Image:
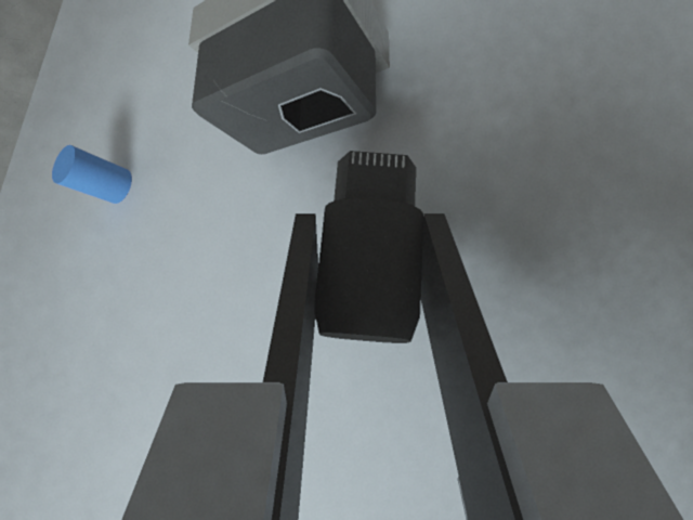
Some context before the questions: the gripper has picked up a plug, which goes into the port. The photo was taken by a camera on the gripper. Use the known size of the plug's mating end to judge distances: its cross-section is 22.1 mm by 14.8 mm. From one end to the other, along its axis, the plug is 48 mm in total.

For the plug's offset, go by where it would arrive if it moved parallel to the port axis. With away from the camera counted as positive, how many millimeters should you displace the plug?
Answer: 12.8 mm

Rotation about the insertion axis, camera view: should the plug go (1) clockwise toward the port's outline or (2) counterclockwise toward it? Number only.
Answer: 2

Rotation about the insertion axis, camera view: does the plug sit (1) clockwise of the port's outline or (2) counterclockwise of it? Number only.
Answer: 1

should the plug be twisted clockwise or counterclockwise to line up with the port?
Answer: counterclockwise

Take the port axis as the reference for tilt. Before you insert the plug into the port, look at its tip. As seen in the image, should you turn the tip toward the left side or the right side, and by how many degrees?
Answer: The left side, 4 degrees

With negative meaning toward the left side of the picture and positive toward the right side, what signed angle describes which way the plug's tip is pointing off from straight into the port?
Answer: +4°

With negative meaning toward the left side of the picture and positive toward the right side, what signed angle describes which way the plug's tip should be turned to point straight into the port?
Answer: -4°

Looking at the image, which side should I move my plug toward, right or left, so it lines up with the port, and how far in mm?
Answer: Left, 19.5 mm

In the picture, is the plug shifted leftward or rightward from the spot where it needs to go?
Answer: It's shifted rightward.

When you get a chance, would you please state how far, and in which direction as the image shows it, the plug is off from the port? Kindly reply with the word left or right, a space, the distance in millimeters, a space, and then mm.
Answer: right 19.5 mm
